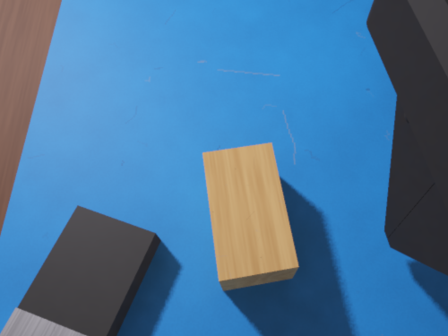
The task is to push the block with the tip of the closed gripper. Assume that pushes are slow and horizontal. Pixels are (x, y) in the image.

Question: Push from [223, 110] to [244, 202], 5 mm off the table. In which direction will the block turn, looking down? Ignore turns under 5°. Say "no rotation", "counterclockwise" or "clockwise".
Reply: no rotation
